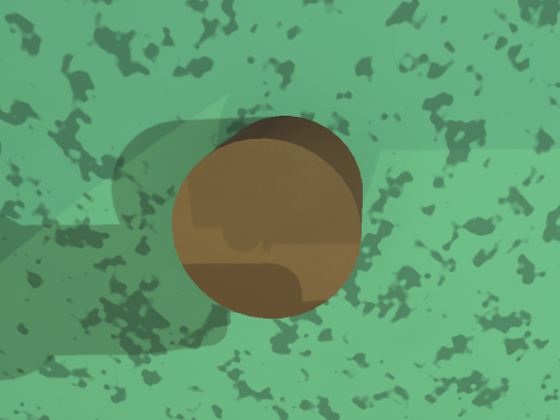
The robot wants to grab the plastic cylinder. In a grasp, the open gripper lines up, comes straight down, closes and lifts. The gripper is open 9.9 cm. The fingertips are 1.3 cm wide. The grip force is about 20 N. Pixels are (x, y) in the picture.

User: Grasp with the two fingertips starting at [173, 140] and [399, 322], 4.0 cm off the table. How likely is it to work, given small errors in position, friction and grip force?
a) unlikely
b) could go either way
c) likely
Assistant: c
